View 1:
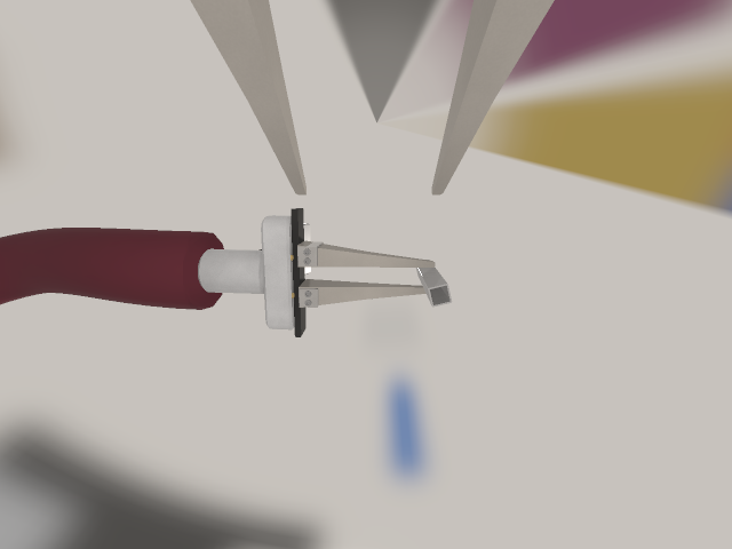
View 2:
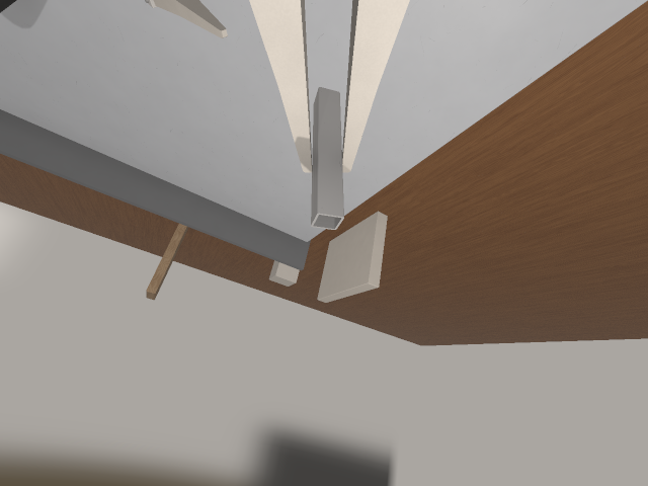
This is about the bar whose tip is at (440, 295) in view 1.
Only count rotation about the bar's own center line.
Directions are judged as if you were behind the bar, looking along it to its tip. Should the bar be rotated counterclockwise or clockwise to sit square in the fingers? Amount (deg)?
16° counterclockwise
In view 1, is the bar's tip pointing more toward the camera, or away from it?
Toward
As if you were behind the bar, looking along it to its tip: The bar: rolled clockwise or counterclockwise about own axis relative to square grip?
Clockwise
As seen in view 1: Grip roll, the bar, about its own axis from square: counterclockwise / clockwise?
Counterclockwise
